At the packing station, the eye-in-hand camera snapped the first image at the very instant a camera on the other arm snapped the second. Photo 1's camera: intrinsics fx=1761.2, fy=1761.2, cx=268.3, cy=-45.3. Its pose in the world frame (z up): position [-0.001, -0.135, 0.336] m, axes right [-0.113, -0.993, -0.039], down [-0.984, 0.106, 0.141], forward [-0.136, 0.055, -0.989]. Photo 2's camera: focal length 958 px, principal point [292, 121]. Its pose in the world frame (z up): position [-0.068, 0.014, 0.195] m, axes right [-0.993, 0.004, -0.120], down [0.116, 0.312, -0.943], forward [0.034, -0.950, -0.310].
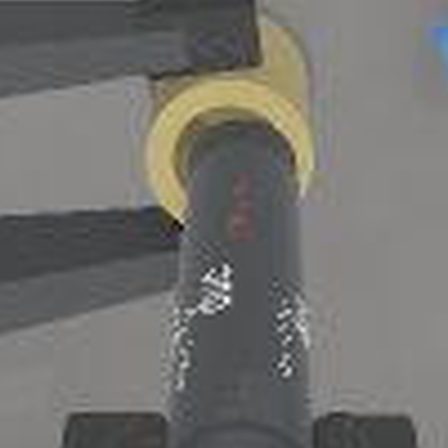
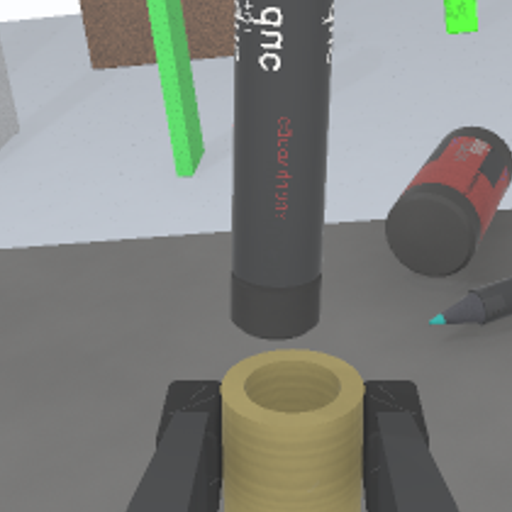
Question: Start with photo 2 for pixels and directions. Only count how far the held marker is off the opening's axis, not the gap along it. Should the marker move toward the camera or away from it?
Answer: toward
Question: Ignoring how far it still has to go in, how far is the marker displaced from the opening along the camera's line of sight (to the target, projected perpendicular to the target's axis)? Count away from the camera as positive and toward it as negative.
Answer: +2.2 mm
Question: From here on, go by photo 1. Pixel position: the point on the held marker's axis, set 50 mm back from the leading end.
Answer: [240, 369]
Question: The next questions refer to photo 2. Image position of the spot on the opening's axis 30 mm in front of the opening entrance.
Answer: [292, 203]
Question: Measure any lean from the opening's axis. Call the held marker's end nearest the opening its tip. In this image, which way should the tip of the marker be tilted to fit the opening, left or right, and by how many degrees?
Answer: Right, 2 degrees
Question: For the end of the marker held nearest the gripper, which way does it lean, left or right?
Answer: right
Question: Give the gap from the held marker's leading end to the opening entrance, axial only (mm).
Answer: 9.9 mm
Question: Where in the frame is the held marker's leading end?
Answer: [274, 320]
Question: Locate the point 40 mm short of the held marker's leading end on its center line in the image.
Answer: [282, 67]
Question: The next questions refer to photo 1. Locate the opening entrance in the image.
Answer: [229, 159]
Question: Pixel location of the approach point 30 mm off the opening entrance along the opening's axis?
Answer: [226, 254]
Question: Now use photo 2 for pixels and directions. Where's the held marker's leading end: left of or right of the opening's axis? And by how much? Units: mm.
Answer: left, 2.7 mm
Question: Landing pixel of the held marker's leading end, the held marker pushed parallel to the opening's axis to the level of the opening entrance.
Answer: [275, 377]
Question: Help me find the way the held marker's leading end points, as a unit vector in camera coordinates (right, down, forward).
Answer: [-0.03, 0.96, 0.28]
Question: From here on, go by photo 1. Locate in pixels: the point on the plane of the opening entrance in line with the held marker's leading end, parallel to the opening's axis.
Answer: [243, 138]
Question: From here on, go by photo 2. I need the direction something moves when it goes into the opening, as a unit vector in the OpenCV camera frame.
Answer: [0.00, 0.96, 0.28]
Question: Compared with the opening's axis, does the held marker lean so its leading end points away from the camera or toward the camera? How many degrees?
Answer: 0°
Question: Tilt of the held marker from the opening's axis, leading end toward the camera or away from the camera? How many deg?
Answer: 0°
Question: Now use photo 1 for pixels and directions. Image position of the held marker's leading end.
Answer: [243, 166]
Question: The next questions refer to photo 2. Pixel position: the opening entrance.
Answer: [292, 385]
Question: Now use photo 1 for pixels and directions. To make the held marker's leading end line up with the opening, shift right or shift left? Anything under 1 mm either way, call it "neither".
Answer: left
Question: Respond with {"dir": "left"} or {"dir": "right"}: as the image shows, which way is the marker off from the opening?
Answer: {"dir": "right"}
